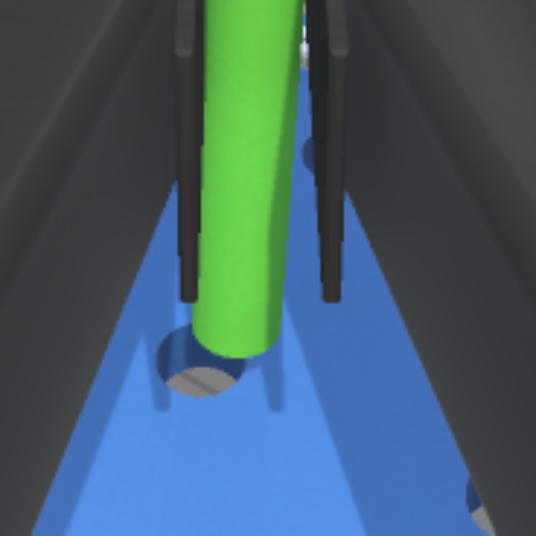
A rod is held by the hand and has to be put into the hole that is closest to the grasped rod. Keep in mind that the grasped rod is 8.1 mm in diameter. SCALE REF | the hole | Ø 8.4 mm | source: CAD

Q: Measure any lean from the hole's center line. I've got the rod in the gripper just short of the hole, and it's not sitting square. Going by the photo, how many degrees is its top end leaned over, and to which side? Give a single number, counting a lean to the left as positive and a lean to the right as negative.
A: -2°
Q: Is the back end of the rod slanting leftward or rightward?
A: It slants rightward.
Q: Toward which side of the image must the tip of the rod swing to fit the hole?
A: Right
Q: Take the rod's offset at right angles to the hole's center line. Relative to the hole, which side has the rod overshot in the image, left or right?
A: Right
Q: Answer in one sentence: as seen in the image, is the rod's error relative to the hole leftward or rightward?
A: Its error is rightward.
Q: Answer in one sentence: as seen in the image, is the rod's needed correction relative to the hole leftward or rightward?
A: Its needed correction is leftward.
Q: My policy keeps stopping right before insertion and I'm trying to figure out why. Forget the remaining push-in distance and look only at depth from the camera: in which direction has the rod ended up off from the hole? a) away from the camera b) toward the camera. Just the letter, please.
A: b
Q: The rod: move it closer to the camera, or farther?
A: Farther
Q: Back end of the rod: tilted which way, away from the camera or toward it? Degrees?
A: Away from the camera, 4°
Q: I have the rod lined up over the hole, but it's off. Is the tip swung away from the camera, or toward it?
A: Toward the camera.
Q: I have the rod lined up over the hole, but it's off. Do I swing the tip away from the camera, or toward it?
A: Away from the camera.
